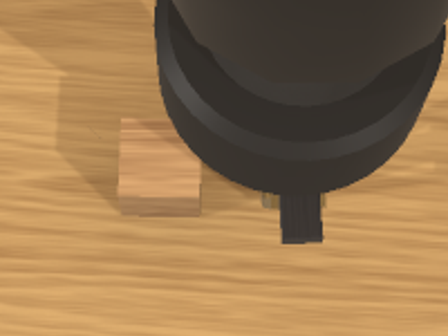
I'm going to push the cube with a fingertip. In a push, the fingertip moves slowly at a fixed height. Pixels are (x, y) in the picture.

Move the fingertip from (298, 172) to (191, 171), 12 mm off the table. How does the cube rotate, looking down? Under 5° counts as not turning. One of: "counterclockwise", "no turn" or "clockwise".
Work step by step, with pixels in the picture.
In the picture, it goes mostly left.
The center of mass is at (160, 168).
The push's line passes through the center of mass.
Pushing left, through the center of mass, slides it with almost no turn.
Answer: no turn
